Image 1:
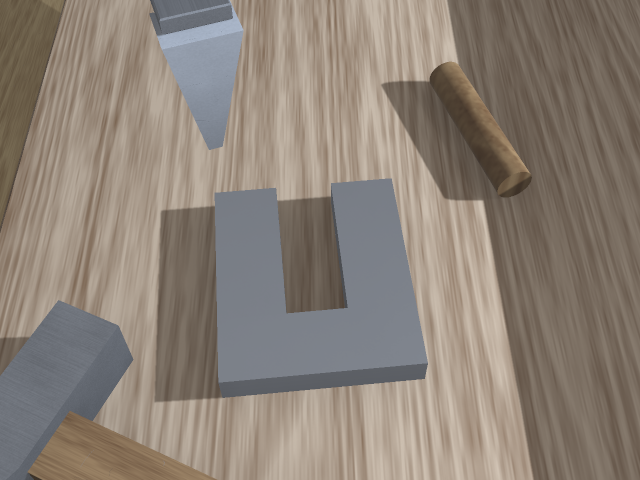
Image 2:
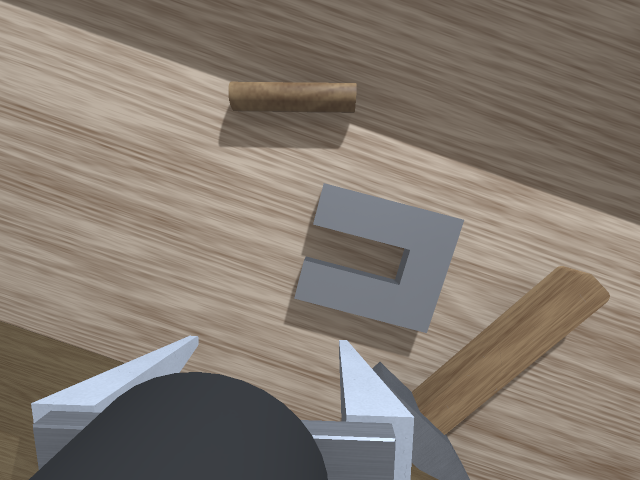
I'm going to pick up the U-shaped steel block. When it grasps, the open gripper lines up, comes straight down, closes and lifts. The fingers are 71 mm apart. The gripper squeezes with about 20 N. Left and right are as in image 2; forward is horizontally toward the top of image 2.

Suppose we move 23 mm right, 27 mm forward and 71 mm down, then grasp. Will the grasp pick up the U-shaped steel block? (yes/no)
no

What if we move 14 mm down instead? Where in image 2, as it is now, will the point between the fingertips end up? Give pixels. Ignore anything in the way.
(273, 329)

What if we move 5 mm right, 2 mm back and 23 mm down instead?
(285, 326)

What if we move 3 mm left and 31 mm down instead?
(274, 316)

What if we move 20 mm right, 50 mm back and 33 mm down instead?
(312, 390)

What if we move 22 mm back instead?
(269, 381)

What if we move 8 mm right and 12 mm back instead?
(284, 365)

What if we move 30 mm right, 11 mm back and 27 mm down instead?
(327, 338)

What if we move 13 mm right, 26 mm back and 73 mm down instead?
(306, 327)
